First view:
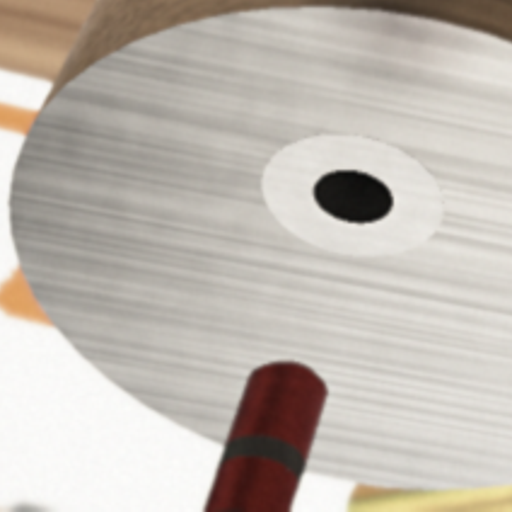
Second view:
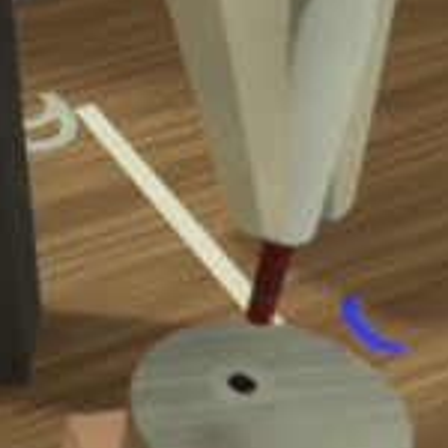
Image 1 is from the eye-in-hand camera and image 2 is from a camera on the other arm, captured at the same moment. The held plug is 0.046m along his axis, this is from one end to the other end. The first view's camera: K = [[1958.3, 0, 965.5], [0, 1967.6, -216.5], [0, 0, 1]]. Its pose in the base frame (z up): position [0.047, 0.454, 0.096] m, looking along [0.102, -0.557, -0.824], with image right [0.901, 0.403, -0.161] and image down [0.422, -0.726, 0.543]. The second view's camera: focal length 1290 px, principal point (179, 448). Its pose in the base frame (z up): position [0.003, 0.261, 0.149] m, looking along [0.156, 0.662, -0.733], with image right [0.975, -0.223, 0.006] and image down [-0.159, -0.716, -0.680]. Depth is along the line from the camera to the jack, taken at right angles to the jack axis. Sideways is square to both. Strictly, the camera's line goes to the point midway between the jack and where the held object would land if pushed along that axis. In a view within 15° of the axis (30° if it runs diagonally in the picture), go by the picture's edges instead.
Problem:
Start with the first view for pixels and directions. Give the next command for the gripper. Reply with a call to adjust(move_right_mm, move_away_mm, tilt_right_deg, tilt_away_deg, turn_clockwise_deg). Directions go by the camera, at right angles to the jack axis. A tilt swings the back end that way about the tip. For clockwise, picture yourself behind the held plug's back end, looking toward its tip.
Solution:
adjust(0.1, 0.0, 0, 0, 0)
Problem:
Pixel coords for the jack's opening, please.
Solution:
(353, 196)
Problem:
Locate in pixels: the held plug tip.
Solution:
(291, 377)
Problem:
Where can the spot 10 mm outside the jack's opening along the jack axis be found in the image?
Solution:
(297, 368)
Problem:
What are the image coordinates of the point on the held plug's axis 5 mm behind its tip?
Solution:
(258, 477)
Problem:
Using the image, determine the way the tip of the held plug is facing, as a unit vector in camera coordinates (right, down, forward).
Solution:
[0.00, -0.59, 0.81]
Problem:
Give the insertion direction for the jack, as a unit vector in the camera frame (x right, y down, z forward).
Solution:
[0.00, -0.59, 0.81]
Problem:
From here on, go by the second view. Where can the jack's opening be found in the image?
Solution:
(241, 384)
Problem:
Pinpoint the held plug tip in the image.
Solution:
(258, 320)
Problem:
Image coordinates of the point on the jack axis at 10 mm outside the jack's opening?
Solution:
(258, 323)
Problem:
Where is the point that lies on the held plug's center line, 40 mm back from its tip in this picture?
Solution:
(340, 13)
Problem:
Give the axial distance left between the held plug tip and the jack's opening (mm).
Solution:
10 mm
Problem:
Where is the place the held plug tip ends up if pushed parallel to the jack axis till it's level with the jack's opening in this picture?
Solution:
(241, 384)
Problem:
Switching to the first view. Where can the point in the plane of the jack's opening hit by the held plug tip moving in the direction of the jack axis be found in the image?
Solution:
(350, 196)
